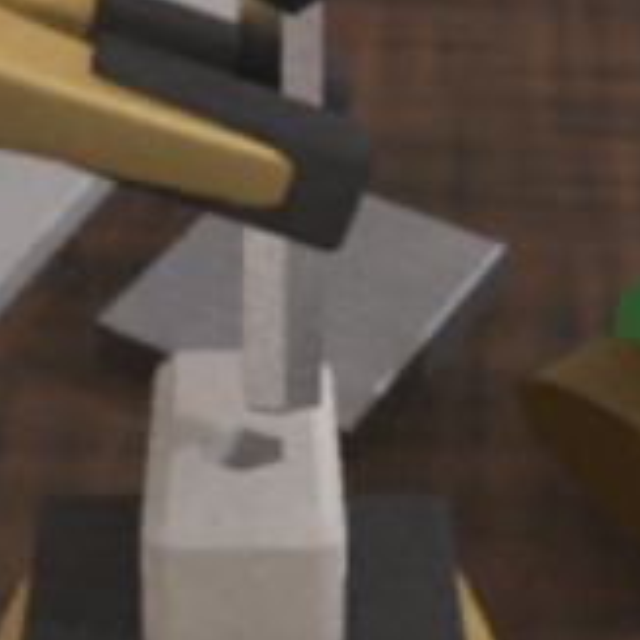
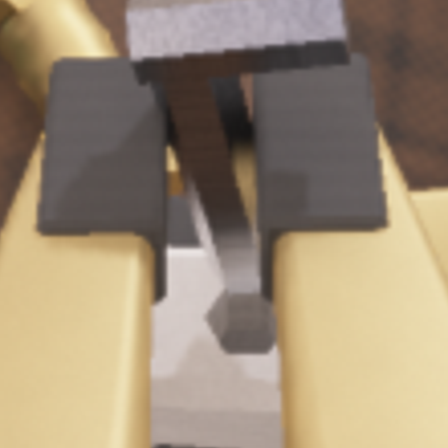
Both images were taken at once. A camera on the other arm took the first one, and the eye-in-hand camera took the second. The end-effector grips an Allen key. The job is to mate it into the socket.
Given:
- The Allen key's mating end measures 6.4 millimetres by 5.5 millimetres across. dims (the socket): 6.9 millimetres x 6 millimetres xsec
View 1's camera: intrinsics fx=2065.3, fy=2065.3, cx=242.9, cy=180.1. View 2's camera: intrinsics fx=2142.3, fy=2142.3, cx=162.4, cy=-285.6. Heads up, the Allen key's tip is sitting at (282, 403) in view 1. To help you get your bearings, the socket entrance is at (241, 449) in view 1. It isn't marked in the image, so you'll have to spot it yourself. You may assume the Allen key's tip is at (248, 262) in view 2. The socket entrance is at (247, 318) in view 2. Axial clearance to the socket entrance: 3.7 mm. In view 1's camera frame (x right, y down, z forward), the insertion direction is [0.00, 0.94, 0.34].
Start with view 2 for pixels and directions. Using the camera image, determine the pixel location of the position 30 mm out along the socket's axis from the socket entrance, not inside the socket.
(248, 111)
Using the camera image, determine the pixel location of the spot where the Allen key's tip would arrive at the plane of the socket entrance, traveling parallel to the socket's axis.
(248, 285)
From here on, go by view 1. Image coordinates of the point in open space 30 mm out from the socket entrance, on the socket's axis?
(241, 46)
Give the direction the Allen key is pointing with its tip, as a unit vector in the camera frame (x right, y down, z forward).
[0.01, 0.98, 0.20]
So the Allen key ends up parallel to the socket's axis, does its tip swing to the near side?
No
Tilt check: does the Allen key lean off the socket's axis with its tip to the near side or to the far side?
Near side
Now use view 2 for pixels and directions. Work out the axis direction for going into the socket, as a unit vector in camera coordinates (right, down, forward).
[0.03, 0.68, 0.73]
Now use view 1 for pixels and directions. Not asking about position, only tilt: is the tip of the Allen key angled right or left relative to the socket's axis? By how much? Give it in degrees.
Right, 1°
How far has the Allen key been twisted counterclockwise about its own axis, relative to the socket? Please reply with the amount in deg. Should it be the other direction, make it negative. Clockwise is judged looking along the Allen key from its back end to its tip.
+3
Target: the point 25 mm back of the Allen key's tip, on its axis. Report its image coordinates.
(279, 54)
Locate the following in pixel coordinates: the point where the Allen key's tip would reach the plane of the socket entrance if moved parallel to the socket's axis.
(281, 449)
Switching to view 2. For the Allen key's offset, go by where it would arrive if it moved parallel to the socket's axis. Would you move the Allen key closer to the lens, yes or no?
Yes
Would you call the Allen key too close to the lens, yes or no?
No
